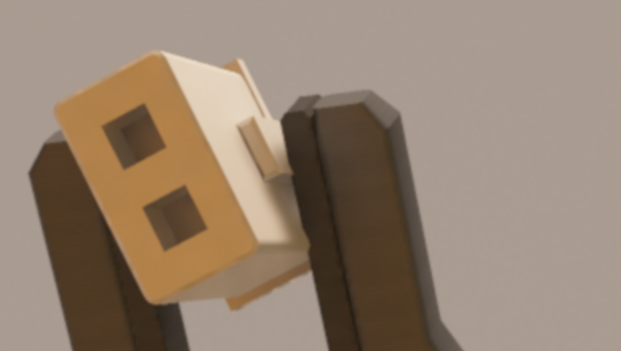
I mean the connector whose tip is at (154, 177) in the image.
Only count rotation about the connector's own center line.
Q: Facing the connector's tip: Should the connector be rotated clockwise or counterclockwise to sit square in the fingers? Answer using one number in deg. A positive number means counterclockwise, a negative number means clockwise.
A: -21
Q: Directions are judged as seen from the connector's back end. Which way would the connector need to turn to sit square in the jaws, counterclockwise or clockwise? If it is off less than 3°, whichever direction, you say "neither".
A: Counterclockwise
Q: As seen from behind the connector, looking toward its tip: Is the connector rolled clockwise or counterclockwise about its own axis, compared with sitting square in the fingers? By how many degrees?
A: 21° clockwise
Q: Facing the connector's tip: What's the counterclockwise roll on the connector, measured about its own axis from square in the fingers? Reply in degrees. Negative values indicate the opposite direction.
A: 21
